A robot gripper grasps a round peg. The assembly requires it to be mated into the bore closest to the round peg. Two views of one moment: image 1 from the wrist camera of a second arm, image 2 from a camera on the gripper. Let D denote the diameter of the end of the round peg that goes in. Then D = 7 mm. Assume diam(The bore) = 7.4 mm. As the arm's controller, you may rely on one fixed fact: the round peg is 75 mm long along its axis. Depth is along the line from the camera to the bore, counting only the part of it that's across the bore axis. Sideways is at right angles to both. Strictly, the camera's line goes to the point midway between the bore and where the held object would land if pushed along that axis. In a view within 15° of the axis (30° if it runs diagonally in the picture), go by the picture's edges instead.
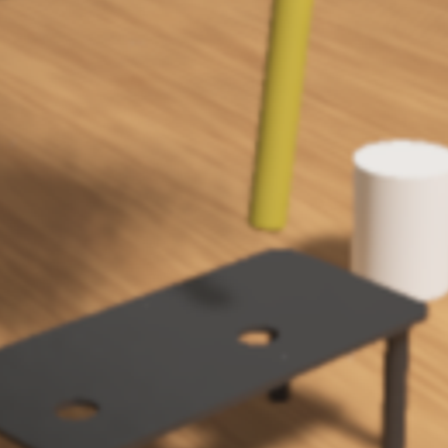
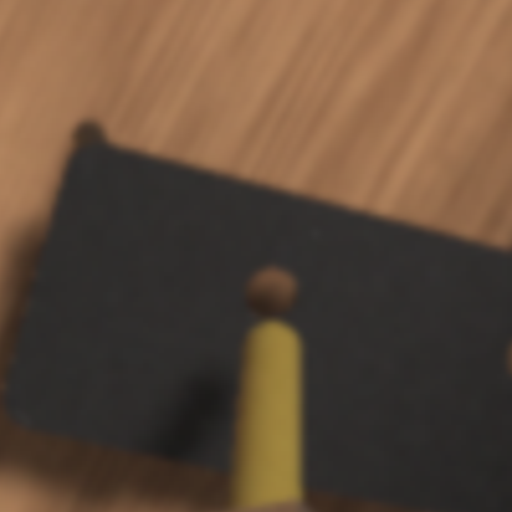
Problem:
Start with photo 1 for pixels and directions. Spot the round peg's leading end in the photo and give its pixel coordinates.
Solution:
(266, 228)
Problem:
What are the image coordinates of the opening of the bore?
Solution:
(258, 334)
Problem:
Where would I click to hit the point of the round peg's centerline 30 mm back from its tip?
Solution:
(286, 55)
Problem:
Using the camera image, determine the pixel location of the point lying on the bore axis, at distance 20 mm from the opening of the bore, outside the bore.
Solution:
(258, 229)
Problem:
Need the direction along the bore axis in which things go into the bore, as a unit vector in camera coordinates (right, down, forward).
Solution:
[-0.02, 0.88, 0.47]
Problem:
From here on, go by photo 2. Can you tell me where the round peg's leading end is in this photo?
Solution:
(271, 347)
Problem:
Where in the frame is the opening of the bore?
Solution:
(271, 295)
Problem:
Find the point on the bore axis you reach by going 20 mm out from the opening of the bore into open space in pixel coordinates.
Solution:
(300, 345)
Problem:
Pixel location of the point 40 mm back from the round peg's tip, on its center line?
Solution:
(266, 481)
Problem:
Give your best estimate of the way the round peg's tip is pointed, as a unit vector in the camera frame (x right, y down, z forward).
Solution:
[-0.01, -0.24, 0.97]
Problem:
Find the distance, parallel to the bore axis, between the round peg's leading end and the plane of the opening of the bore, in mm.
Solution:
19.0 mm
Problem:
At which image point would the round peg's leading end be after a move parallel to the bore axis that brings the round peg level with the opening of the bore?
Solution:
(246, 299)
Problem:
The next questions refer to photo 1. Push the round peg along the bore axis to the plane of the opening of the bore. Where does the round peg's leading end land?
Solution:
(266, 326)
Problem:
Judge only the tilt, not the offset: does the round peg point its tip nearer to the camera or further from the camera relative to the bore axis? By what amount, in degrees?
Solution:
Nearer, 10°
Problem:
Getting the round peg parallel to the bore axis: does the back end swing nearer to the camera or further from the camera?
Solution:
Nearer
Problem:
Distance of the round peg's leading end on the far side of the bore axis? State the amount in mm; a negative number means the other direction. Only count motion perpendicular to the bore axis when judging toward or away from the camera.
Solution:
3.2
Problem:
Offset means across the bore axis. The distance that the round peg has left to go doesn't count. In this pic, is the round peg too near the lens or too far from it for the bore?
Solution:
Too far
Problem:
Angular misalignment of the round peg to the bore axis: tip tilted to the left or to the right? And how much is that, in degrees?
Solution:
Left, 7°
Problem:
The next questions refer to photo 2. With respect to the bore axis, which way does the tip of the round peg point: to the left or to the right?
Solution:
Right
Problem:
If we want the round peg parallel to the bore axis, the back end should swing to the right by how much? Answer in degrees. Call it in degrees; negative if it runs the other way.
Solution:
10
